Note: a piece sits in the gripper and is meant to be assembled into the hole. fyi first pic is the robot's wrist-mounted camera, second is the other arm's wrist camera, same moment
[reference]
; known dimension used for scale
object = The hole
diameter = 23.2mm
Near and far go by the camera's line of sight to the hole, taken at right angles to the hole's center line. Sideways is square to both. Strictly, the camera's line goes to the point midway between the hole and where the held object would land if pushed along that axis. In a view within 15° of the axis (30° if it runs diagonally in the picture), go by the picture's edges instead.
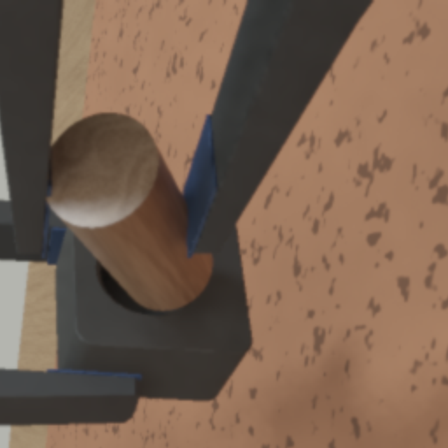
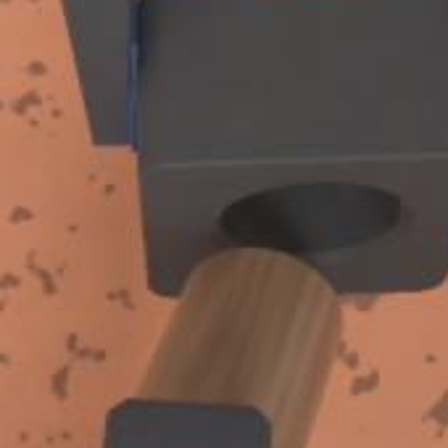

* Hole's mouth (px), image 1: [147, 272]
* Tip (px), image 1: [166, 266]
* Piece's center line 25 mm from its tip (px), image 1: [141, 231]
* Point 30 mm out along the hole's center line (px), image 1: [183, 189]
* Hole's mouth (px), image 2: [310, 227]
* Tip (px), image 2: [262, 313]
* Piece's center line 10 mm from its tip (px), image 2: [242, 364]
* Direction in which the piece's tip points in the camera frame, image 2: [0.34, -0.67, 0.67]
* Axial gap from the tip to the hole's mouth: 11.3 mm
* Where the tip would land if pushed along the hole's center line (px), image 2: [259, 231]
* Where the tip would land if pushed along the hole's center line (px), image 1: [153, 294]
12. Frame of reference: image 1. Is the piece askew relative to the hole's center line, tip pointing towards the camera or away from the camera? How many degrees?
28° away
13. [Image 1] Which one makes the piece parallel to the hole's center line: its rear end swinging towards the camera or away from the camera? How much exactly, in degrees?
28° away
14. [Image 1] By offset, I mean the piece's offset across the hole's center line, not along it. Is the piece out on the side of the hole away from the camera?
No
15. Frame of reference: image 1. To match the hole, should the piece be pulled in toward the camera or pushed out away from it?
Pushed out
